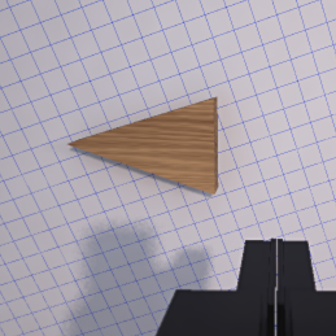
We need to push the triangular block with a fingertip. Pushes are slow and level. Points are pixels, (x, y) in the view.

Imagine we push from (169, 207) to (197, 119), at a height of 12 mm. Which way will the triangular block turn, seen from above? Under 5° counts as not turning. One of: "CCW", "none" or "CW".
CCW
